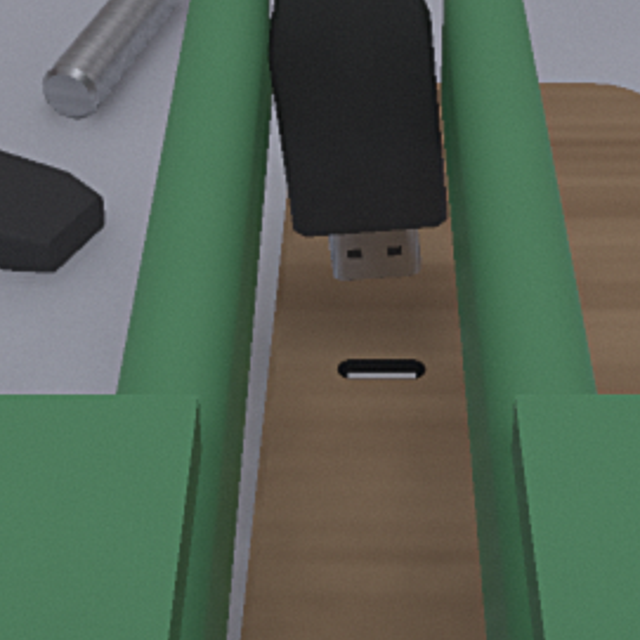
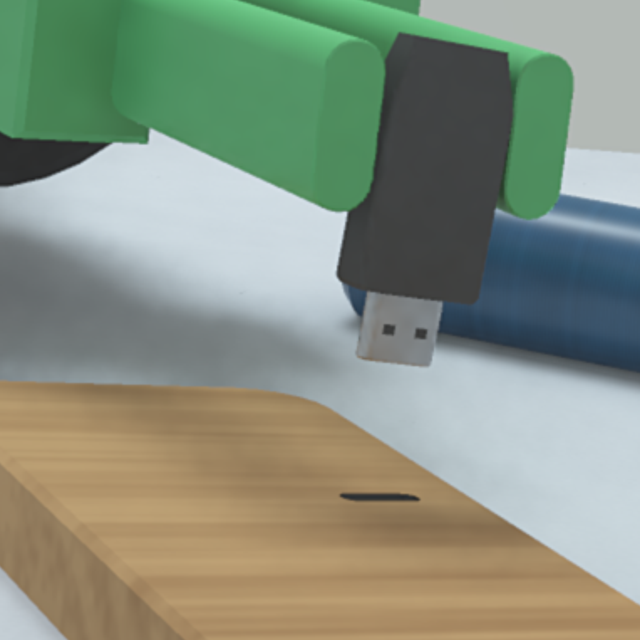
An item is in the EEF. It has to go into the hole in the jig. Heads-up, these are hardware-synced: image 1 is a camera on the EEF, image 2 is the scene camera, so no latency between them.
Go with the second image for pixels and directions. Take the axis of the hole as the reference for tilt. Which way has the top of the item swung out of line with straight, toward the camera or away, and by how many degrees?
Away from the camera, 4°

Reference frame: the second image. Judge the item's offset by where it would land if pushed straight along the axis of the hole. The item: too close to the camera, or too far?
Too far

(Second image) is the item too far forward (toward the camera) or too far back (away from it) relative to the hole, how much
too far back, 1.5 mm

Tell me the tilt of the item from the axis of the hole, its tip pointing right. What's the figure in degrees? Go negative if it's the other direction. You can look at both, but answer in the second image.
-3
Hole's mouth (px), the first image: (381, 369)
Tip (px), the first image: (377, 271)
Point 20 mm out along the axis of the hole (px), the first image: (379, 203)
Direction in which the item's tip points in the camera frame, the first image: [0.10, 0.86, 0.51]
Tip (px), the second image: (393, 362)
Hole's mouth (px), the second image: (380, 497)
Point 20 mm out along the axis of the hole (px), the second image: (406, 299)
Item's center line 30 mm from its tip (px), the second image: (449, 65)
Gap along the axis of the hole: 13.4 mm
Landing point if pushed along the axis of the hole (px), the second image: (375, 492)
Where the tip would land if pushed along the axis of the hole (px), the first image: (379, 380)

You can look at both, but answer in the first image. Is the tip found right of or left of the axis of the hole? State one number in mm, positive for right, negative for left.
-0.2

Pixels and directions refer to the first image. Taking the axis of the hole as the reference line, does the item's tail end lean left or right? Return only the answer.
Left

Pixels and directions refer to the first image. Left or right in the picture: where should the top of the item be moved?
Right
